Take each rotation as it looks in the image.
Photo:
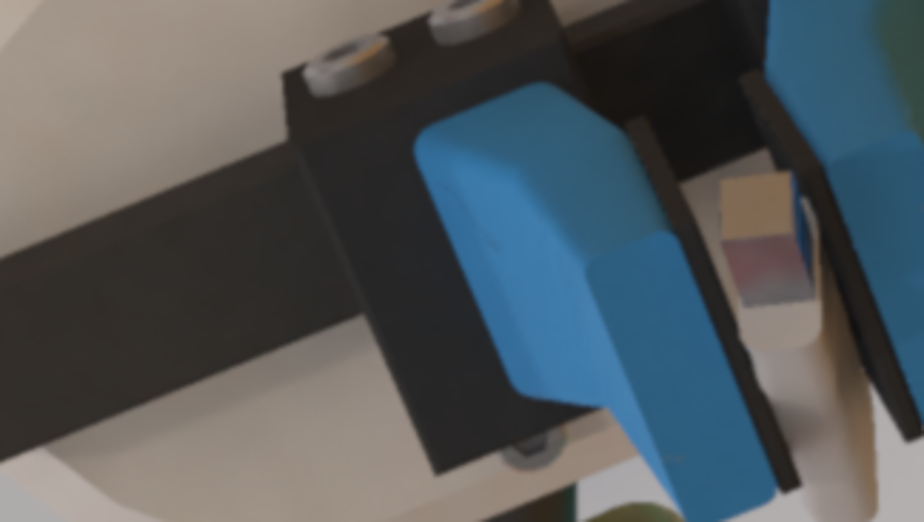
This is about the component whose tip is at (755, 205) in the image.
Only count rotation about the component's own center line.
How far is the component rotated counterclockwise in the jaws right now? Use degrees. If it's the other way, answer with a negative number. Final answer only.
-19
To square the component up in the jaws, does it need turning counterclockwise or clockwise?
Counterclockwise
